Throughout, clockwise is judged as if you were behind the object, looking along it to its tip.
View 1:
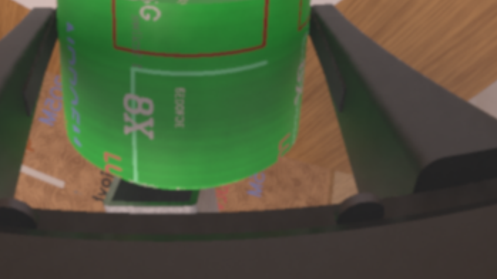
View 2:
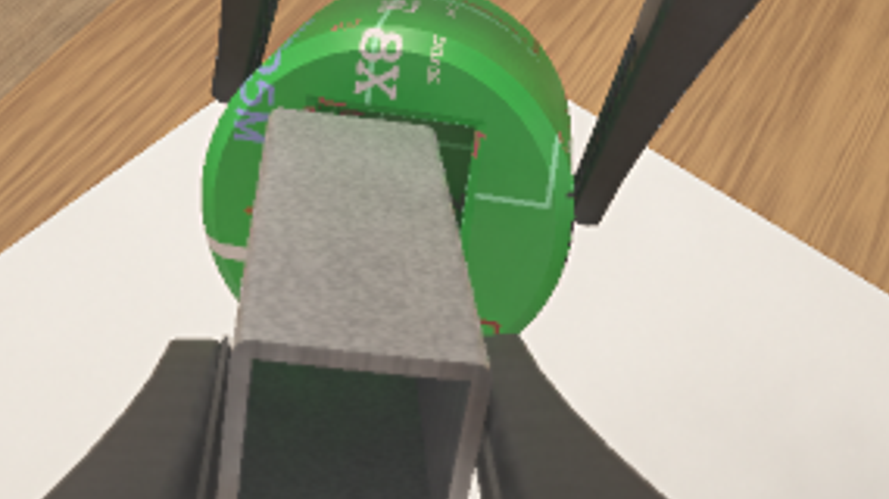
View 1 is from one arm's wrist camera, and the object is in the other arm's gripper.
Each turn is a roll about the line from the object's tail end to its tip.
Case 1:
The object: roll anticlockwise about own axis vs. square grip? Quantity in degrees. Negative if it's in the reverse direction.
-8
